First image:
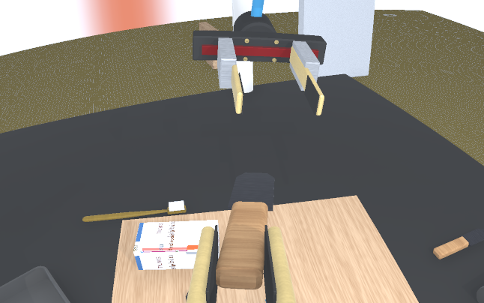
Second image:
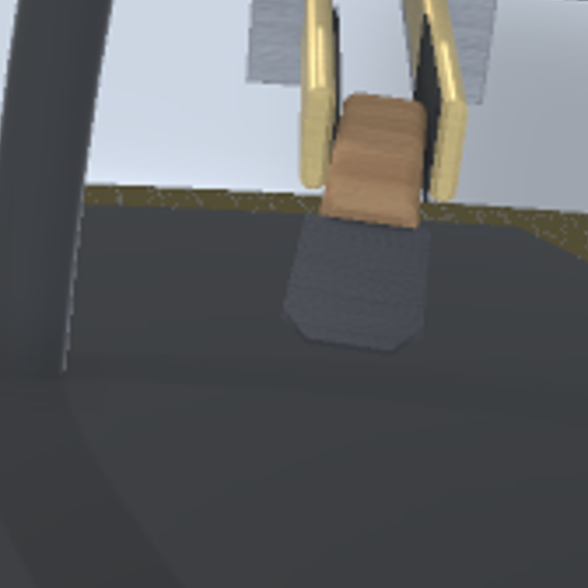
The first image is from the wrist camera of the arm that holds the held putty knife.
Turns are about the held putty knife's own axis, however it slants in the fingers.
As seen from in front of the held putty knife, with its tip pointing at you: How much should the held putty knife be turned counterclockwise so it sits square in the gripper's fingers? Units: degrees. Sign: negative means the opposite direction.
1

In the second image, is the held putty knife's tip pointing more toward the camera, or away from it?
toward

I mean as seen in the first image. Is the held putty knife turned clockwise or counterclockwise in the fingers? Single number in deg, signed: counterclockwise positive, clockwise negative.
1

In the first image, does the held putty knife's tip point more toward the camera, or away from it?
away

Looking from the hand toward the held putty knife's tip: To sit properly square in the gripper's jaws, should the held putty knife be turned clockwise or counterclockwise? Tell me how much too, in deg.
clockwise, 1°
